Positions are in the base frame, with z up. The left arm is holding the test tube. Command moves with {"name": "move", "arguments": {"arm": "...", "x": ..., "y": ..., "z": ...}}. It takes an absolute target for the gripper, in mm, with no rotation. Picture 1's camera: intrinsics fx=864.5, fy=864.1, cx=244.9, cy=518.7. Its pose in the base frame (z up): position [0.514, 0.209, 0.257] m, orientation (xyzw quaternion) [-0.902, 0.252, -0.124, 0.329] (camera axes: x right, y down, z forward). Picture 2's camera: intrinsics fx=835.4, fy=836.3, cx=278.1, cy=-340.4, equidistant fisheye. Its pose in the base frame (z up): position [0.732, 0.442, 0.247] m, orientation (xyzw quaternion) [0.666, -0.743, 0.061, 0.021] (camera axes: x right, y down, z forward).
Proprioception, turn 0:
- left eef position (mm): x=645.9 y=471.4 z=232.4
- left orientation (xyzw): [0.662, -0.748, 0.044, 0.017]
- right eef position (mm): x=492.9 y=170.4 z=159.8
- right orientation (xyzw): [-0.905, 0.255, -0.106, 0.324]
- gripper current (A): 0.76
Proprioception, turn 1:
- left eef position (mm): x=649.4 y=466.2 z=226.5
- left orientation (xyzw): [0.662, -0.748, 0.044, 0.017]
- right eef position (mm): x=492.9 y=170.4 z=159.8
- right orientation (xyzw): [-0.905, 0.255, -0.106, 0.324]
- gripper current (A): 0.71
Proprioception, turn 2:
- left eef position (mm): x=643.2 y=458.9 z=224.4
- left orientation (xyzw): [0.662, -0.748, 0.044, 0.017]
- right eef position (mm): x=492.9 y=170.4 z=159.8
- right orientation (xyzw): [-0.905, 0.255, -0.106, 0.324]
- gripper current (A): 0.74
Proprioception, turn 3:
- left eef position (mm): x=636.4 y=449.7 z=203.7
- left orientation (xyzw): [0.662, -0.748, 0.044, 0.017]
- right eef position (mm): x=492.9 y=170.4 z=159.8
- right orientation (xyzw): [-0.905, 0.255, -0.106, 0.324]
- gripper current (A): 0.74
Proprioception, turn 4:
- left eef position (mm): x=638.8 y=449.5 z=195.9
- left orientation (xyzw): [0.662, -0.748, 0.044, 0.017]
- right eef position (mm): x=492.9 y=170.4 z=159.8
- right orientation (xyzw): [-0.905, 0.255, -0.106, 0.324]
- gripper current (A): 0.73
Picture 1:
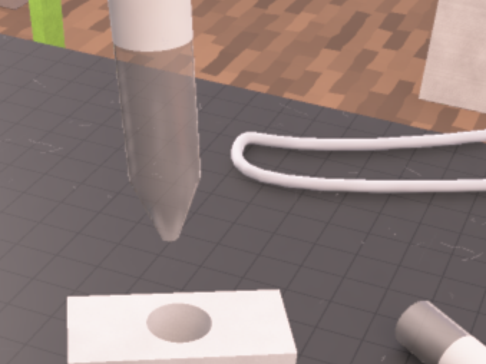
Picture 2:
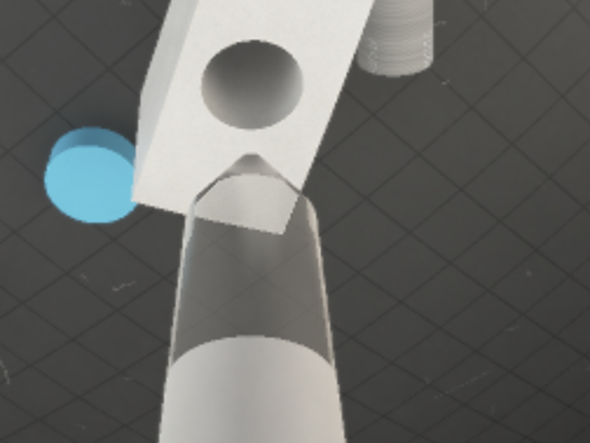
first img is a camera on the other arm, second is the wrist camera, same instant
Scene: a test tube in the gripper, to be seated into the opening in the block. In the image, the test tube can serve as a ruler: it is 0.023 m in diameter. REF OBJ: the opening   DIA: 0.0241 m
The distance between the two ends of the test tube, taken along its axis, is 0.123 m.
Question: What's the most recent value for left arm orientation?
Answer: [0.662, -0.748, 0.044, 0.017]

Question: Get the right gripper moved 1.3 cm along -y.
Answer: {"name": "move", "arguments": {"arm": "right", "x": 492.9, "y": 157.4, "z": 159.8}}

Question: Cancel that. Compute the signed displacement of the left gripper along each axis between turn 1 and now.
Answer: x=-10.6 y=-16.7 z=-30.6

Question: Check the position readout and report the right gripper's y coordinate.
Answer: 170.4 mm

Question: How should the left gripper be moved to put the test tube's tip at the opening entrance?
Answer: {"name": "move", "arguments": {"arm": "left", "x": 640.5, "y": 446.2, "z": 162.4}}
